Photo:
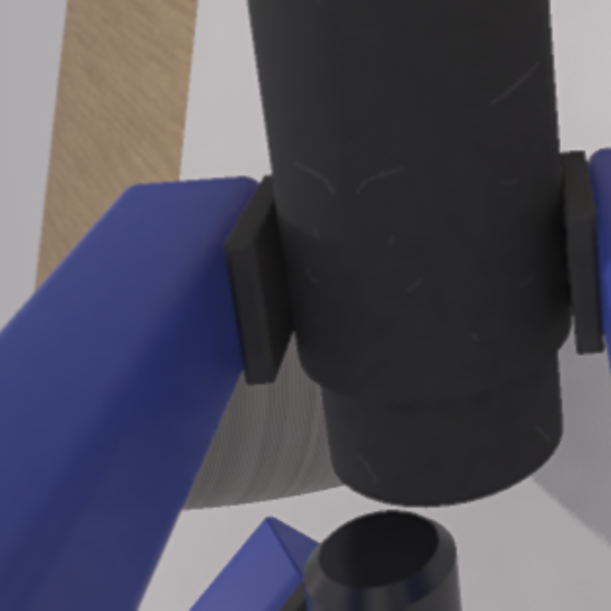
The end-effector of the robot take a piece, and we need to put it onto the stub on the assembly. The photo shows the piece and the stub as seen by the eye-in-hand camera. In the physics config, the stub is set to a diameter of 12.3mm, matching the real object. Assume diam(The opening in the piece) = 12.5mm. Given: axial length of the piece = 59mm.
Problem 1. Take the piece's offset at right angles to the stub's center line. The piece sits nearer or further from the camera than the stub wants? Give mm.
Further, 7.0 mm.

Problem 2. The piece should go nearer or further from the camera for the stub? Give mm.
Nearer, 7.0 mm.

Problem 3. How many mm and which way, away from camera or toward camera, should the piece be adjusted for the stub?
7.0 mm toward the camera.

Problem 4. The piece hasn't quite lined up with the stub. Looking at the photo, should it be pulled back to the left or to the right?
It should be pulled back to the left.

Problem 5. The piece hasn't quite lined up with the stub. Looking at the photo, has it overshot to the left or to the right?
It has overshot to the right.

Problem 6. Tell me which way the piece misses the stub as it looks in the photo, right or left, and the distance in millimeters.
Right, 6.6 millimeters
